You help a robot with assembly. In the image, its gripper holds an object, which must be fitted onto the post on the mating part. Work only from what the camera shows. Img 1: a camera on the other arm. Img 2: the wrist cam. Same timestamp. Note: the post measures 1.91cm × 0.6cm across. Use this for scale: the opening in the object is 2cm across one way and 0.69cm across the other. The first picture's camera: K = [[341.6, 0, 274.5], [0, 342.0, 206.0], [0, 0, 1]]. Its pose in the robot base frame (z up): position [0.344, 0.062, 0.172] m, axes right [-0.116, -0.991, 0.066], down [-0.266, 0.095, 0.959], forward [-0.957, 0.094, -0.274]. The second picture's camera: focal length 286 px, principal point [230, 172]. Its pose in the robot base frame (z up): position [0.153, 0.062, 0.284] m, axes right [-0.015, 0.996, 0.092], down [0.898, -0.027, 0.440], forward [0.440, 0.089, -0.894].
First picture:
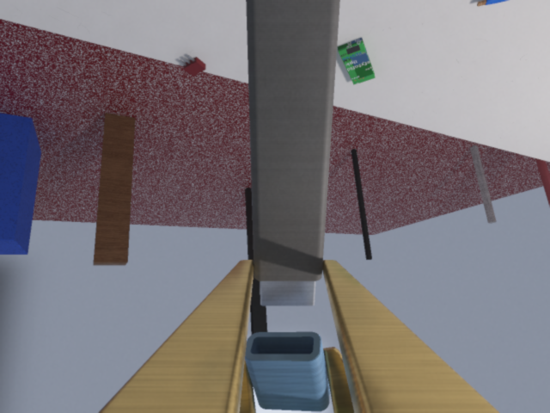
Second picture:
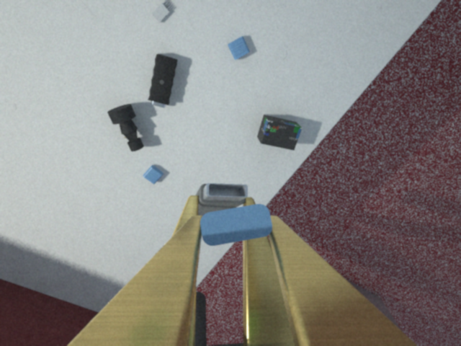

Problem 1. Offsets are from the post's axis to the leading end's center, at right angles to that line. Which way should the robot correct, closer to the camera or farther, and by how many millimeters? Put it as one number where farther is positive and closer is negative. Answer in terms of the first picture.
+17 mm
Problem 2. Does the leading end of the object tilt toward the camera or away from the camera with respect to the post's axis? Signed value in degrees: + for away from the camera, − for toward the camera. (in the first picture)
-1
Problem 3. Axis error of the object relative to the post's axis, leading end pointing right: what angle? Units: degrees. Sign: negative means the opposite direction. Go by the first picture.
-10
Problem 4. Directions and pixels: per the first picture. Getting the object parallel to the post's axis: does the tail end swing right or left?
left
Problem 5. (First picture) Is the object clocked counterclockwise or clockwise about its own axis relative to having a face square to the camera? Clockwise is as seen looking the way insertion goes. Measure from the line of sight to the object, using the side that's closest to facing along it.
counterclockwise
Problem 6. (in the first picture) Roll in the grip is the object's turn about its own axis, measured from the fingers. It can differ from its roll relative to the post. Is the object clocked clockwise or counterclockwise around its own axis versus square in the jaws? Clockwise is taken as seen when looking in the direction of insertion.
counterclockwise
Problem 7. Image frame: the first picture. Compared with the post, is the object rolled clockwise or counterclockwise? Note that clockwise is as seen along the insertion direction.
counterclockwise
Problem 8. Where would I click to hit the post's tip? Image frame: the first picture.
[287, 300]
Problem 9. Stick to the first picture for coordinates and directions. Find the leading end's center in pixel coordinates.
[282, 345]
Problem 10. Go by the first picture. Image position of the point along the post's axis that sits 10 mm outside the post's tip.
[286, 321]
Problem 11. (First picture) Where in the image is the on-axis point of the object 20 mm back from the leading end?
[292, 388]
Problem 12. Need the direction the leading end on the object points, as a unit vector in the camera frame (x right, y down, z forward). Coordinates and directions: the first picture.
[-0.18, -0.90, -0.40]
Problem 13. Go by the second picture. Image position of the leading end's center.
[234, 228]
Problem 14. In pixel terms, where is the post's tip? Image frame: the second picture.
[227, 190]
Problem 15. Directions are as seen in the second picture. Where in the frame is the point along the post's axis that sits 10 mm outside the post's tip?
[232, 186]
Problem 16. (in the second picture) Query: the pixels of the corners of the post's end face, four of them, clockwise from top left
[206, 182], [247, 184], [247, 197], [206, 196]
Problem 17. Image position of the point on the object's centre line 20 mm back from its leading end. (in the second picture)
[235, 225]
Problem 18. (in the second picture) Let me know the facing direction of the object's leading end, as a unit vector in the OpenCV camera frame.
[-0.02, 0.24, 0.97]
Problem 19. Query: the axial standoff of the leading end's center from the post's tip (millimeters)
4 mm
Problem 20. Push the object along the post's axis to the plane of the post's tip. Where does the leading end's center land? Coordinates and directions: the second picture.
[232, 228]
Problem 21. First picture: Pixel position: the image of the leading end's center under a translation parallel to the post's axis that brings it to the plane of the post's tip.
[282, 335]
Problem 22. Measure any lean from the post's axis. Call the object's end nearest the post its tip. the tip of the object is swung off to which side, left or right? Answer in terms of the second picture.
right
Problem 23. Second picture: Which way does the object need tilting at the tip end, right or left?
Left
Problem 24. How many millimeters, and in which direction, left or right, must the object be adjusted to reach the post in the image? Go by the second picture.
2 mm, left
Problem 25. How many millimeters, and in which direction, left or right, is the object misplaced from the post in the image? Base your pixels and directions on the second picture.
2 mm, right
